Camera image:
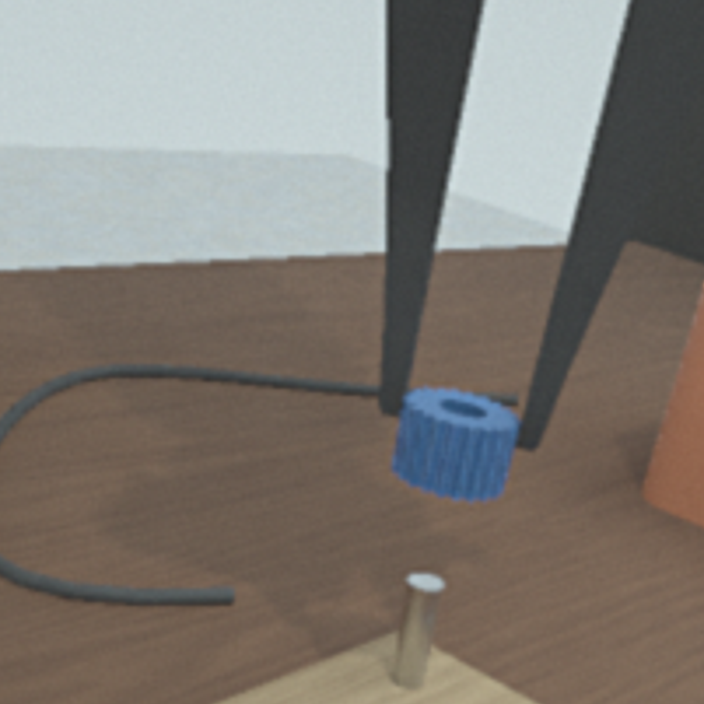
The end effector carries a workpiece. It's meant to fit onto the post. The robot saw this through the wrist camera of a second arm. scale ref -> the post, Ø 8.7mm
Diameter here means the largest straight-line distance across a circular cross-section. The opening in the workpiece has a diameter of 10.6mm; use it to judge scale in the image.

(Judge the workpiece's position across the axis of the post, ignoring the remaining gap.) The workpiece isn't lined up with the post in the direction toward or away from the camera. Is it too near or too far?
Too near
